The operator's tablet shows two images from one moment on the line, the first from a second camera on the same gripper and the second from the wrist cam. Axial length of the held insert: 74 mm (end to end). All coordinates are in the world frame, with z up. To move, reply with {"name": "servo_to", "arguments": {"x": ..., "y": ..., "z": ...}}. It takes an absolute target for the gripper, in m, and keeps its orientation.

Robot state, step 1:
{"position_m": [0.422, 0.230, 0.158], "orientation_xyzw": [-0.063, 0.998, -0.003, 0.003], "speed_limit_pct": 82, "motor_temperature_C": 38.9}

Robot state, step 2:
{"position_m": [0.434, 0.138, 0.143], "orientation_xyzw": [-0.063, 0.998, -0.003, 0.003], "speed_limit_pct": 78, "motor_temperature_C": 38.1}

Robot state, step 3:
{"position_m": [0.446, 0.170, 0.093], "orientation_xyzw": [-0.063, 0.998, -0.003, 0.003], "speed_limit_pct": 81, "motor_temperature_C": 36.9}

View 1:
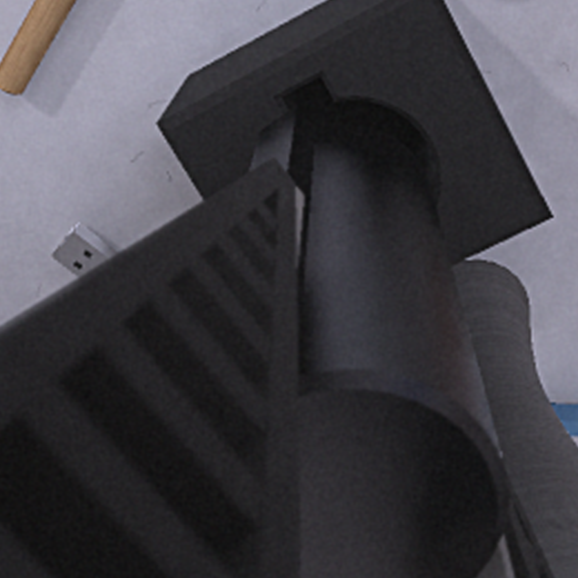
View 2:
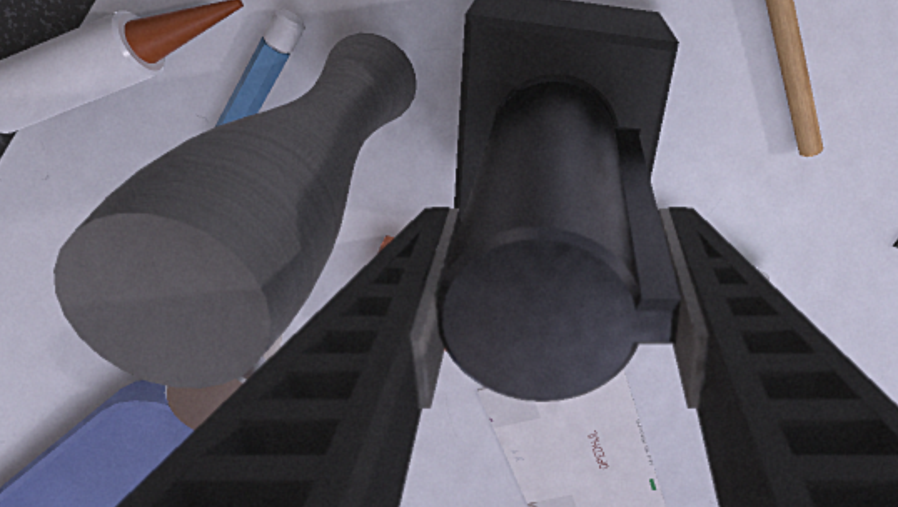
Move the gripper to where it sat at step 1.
{"name": "servo_to", "arguments": {"x": 0.422, "y": 0.230, "z": 0.158}}
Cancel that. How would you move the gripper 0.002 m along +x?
{"name": "servo_to", "arguments": {"x": 0.448, "y": 0.170, "z": 0.093}}
